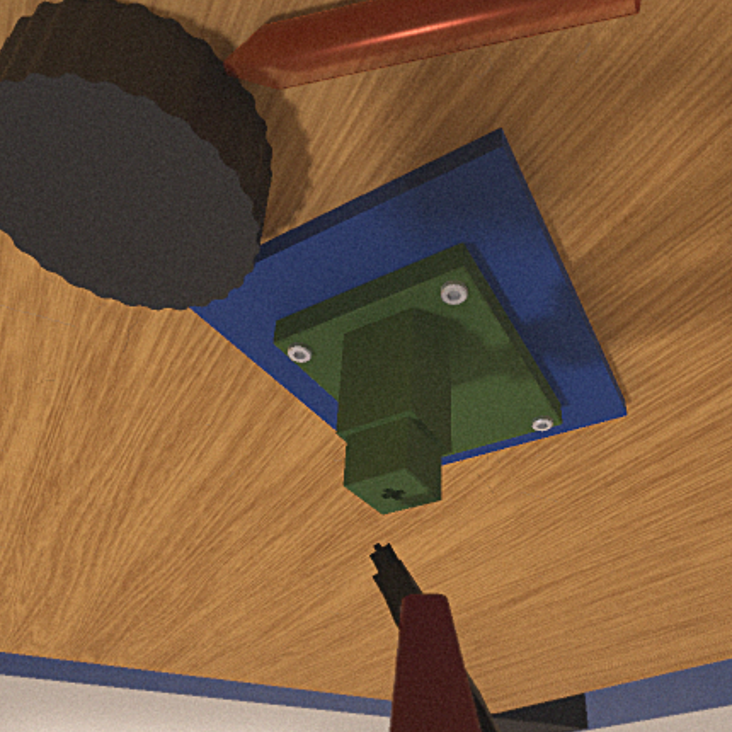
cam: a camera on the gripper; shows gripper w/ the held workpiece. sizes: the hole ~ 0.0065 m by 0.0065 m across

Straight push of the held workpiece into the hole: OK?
No. Tilt the held workpiece's back end 20° left and 28° farther from the camera, pivoting on its tip. Turn it 10° counterclockwise, as seen from its back end. Move the held workpiece 2.7 mm right and 2.1 mm closer to the camera. Then push it straight in.

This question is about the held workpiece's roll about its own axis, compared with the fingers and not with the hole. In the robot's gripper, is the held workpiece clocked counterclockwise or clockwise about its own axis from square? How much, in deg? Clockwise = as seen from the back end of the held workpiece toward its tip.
Hard to tell from this view: somewhere between 15° counterclockwise and 49° counterclockwise. A closer look or another angle would help.

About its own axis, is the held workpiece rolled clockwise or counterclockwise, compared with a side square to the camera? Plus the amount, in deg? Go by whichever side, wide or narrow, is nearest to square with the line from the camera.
Hard to tell from this view: somewhere between 1° counterclockwise and 35° counterclockwise. A closer look or another angle would help.

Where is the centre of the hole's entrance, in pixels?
(393, 494)

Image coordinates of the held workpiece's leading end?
(380, 550)

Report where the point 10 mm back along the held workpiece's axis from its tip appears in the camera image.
(394, 576)

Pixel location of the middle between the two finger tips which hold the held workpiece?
(424, 648)

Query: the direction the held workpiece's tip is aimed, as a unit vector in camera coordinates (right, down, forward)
[-0.39, -0.55, 0.74]

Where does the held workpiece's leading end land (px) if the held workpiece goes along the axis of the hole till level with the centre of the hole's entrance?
(382, 497)

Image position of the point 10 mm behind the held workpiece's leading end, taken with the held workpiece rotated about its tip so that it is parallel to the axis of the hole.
(379, 589)
